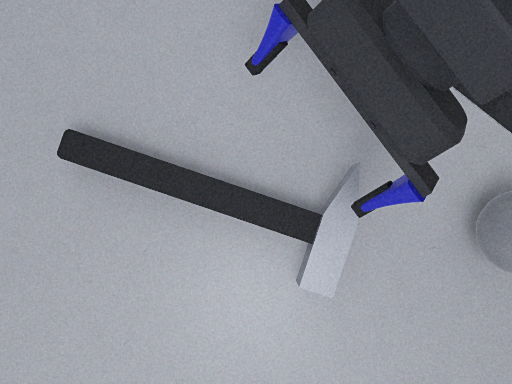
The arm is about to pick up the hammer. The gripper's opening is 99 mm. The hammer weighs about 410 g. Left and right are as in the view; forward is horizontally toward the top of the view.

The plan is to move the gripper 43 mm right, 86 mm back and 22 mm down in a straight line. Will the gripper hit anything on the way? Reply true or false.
false
